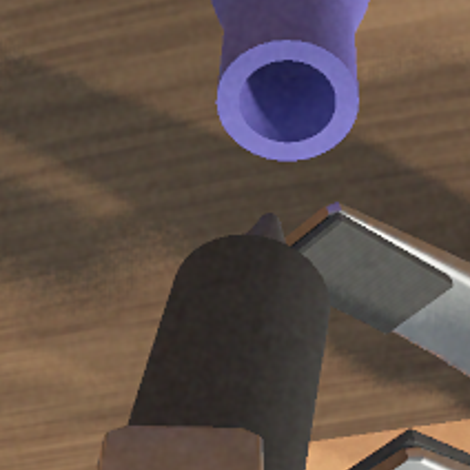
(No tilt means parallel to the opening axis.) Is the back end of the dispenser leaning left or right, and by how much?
Left, 6°
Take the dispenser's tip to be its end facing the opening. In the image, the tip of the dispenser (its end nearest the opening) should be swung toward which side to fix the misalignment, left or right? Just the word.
left
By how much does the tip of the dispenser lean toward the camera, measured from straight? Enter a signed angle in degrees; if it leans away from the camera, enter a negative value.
-4°
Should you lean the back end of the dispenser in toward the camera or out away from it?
away
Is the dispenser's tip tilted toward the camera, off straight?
No.
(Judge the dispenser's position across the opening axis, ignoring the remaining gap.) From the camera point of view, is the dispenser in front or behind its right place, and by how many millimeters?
Behind, 13.4 mm
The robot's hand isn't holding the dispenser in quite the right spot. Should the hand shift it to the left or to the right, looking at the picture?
It should shift it to the right.
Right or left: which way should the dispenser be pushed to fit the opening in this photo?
It should be pushed to the right.
